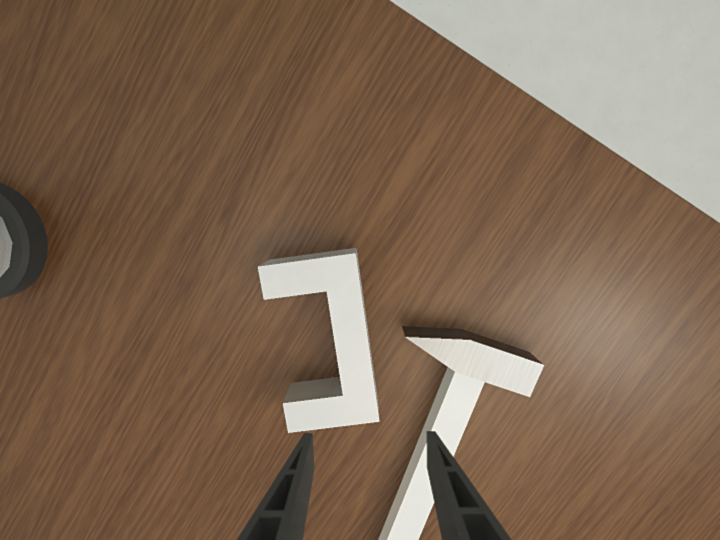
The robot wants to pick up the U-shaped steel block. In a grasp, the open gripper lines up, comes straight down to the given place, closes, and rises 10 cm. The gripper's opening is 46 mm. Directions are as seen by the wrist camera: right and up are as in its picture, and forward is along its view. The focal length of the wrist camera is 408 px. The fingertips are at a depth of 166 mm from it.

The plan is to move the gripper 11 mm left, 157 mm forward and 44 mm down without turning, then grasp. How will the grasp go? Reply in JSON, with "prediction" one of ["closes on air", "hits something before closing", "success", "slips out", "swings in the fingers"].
{"prediction": "hits something before closing"}

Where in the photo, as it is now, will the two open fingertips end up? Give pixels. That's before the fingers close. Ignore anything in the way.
(322, 418) and (380, 417)
